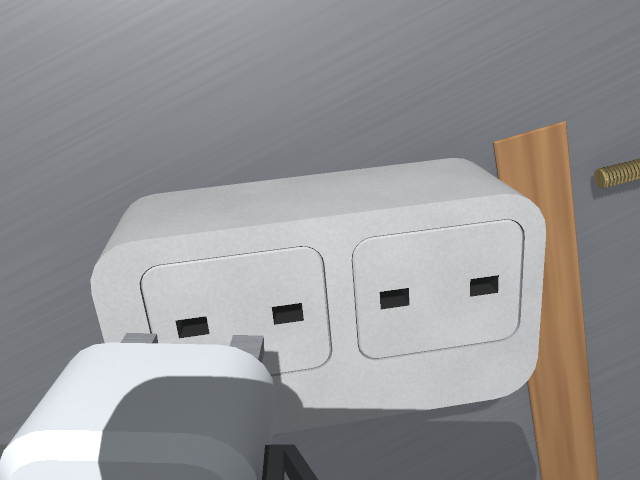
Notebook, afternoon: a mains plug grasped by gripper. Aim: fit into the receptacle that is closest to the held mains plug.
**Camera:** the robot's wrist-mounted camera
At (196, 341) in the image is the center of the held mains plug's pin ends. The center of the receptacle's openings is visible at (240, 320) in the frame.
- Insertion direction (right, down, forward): [-0.13, -0.37, 0.92]
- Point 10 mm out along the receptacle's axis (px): (240, 343)
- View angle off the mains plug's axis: 35°
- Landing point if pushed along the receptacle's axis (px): (199, 312)
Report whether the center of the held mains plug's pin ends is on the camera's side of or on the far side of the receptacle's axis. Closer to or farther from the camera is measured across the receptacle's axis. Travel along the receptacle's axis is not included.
Camera's side
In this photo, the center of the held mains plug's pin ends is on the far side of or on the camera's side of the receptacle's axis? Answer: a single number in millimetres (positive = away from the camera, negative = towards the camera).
-2
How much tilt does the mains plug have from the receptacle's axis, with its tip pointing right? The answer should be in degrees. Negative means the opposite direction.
9
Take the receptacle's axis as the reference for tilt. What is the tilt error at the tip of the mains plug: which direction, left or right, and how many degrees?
Right, 9°
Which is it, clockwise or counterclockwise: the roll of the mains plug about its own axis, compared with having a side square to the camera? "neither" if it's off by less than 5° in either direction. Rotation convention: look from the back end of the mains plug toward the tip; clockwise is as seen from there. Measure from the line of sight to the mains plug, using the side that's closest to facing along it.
Counterclockwise
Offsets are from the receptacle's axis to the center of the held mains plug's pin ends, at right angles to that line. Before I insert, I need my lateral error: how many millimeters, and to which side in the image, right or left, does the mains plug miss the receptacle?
9 mm, left
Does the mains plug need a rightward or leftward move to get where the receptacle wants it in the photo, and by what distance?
Rightward, 9 mm
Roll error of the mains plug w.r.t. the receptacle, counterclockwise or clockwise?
Clockwise
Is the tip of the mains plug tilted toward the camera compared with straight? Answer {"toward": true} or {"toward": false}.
{"toward": true}
